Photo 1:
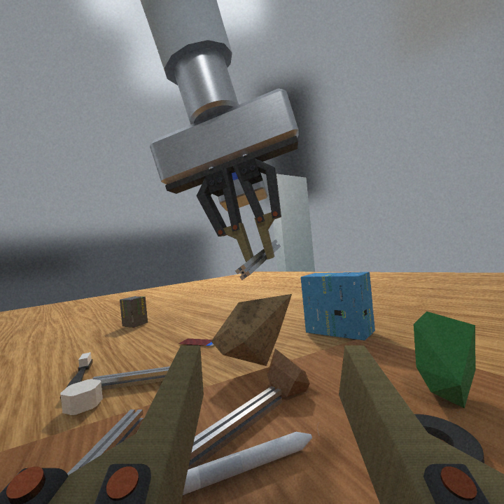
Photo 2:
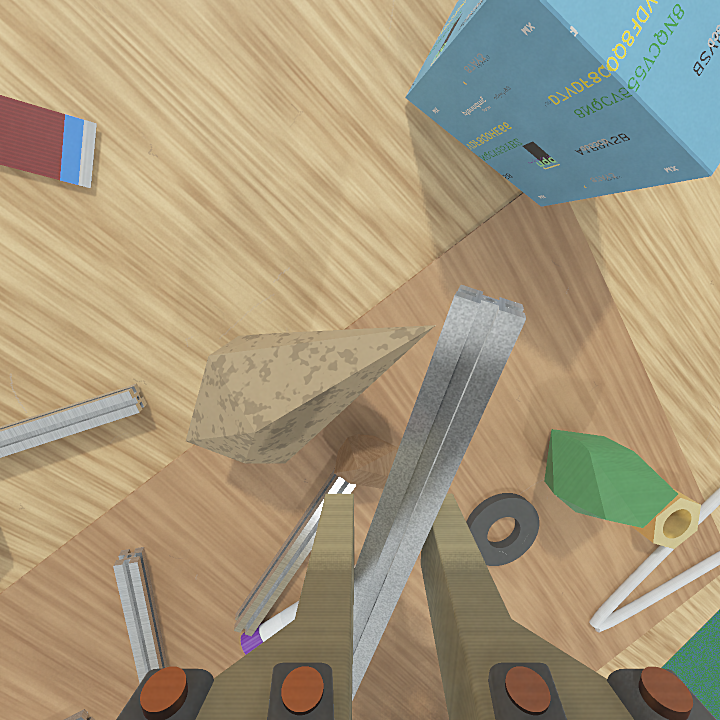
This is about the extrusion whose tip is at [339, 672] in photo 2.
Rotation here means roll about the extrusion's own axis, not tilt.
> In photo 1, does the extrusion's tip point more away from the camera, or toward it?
Toward
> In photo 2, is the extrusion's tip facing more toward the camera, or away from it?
Away
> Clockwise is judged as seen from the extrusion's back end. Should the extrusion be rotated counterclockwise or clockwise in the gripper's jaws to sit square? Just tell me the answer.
Counterclockwise
